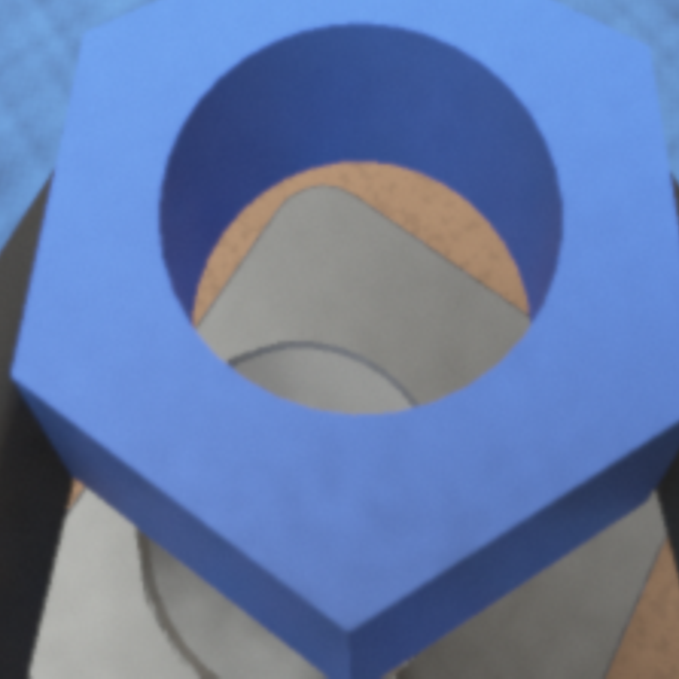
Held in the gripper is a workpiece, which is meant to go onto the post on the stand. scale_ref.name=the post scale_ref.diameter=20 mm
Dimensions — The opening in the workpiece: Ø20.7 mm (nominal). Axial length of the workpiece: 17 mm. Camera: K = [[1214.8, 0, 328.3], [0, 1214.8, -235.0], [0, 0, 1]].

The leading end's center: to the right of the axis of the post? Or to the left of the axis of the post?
right

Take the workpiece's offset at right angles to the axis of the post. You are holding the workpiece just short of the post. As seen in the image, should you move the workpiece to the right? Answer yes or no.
No
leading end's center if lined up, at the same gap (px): [300, 503]
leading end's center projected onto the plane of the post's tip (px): [357, 339]
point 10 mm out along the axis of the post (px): [300, 495]

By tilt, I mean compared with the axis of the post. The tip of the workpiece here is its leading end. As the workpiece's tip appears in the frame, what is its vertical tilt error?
Tip tilted down
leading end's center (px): [361, 321]
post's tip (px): [299, 512]
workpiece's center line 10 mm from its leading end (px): [360, 252]

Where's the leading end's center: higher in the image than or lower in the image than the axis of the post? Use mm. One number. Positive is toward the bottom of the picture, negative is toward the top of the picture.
-10
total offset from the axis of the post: 10 mm
